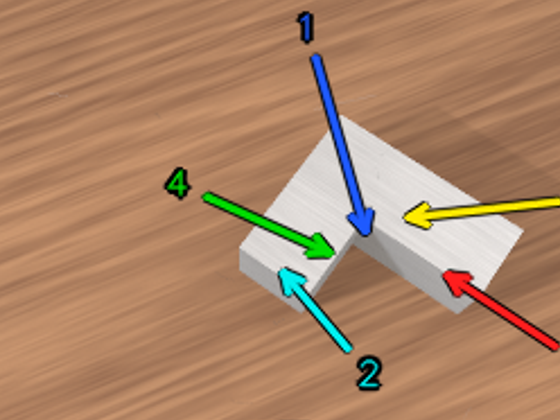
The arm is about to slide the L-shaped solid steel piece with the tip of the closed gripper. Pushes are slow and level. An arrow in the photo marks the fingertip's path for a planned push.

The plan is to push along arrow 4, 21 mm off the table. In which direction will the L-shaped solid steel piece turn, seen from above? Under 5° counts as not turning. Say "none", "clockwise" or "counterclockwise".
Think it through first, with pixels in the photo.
The push goes from (206, 196) to (329, 252).
In the photo, it goes mostly right.
The center of mass is at (368, 224). Projected to the push's height, it's at (372, 216).
The push's line passes below the center of mass.
Pushing right, below the center of mass, turns it counterclockwise.
Answer: counterclockwise
